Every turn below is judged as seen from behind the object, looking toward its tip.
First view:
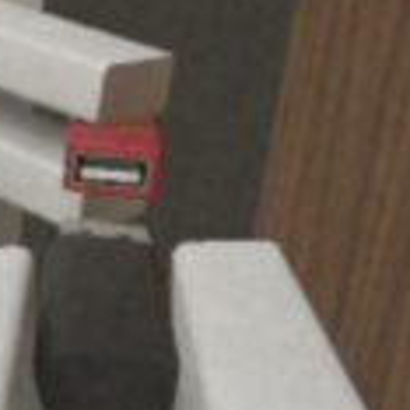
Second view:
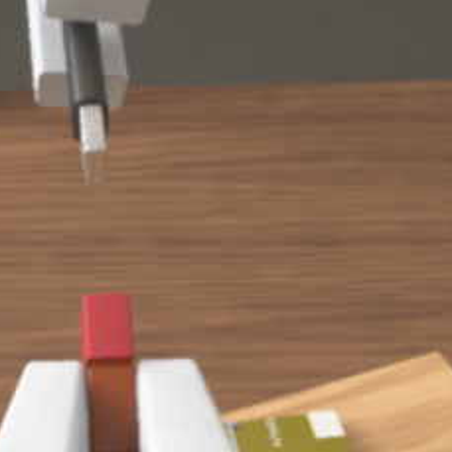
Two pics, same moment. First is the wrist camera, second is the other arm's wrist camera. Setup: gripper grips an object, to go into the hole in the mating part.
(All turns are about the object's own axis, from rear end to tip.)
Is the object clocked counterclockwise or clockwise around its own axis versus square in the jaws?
clockwise
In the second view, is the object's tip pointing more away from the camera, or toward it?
toward
